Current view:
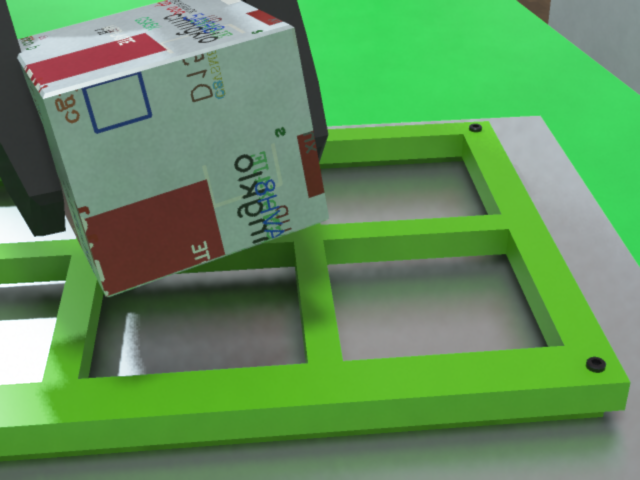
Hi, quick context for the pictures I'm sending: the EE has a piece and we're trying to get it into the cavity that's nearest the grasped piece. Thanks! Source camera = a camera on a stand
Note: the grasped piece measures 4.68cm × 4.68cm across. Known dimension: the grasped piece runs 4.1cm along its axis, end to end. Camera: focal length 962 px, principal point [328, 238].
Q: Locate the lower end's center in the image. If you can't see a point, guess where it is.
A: [188, 217]

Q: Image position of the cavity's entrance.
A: [196, 303]

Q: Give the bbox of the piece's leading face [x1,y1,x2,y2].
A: [66, 154, 325, 296]

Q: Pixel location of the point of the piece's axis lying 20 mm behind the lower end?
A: [166, 131]

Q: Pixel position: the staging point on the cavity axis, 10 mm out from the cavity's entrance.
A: [192, 267]

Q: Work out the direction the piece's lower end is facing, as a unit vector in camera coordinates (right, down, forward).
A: [0.16, 0.87, 0.46]

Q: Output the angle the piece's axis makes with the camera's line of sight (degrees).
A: 66

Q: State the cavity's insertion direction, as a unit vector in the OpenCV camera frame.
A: [0.01, 0.84, 0.54]

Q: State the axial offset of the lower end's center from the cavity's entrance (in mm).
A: 23

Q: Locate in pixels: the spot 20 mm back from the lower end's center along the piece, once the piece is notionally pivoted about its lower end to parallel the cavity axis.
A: [180, 133]

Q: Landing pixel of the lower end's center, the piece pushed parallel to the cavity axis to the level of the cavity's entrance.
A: [197, 303]

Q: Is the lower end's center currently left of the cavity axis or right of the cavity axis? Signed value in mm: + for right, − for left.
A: 0

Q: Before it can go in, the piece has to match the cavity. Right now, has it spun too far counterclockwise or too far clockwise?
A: counterclockwise

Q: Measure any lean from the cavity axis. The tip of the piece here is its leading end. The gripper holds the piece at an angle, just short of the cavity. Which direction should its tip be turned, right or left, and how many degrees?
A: Left, 8 degrees

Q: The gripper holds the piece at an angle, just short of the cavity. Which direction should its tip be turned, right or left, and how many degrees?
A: Left, 8 degrees

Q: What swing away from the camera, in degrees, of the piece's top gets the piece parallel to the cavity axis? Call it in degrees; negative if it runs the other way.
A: -6

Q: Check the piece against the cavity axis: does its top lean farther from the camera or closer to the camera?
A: farther
